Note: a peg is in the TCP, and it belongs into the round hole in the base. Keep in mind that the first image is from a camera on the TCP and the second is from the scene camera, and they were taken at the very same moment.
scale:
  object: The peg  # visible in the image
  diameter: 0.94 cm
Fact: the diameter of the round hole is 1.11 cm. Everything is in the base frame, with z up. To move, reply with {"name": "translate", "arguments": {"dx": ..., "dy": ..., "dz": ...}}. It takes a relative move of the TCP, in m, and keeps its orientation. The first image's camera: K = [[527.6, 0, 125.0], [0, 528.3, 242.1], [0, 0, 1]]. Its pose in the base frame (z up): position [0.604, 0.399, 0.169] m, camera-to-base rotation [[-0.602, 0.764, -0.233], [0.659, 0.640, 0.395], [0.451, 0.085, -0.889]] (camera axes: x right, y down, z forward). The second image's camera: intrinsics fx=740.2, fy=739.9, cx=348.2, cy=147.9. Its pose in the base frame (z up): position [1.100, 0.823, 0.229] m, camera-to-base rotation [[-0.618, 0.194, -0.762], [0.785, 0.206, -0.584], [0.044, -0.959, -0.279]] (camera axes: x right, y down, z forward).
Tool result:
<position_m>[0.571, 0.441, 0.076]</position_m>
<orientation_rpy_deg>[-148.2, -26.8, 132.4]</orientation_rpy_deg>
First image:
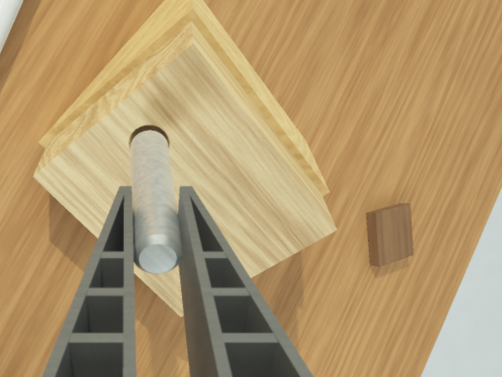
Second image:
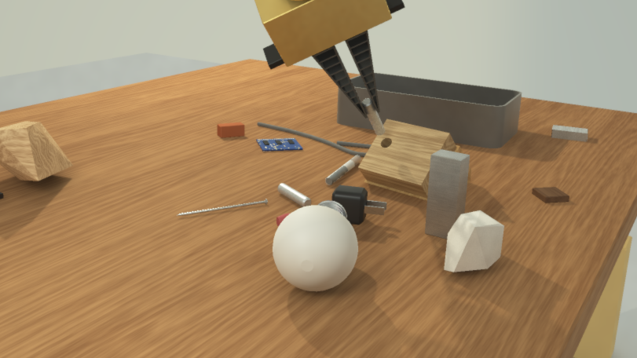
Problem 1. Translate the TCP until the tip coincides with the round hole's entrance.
{"name": "translate", "arguments": {"dx": -0.005, "dy": 0.003, "dz": -0.010}}
